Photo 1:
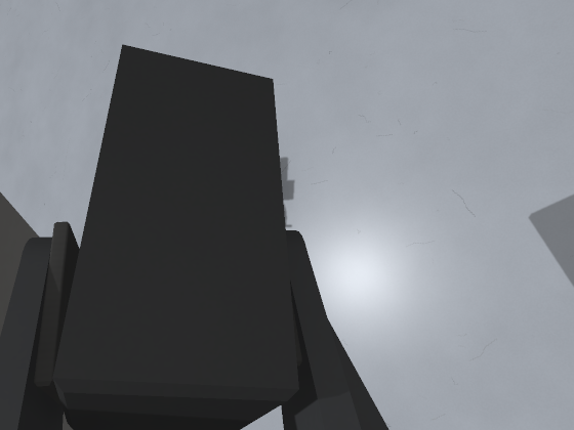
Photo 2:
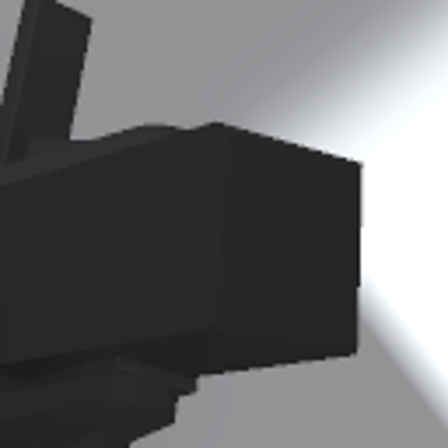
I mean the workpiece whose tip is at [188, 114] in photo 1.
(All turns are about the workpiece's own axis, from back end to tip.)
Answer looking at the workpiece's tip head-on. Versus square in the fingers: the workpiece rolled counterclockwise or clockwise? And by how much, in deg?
Counterclockwise, 9°
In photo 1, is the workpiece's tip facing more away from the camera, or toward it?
Away
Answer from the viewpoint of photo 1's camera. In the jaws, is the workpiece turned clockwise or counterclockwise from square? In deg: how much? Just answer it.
Clockwise, 9°
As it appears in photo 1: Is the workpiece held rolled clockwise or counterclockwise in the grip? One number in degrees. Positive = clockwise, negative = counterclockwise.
9
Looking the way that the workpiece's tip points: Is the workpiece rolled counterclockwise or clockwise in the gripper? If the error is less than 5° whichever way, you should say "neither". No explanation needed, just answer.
Clockwise
